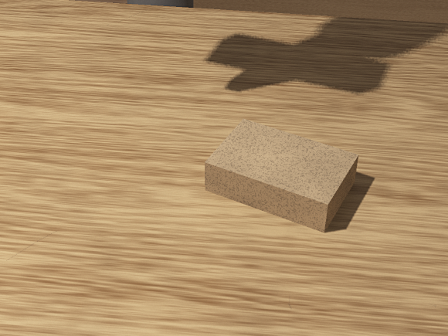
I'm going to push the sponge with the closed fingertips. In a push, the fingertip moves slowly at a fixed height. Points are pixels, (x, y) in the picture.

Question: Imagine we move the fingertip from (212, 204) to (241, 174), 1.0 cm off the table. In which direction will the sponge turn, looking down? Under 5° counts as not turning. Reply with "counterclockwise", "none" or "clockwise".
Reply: clockwise
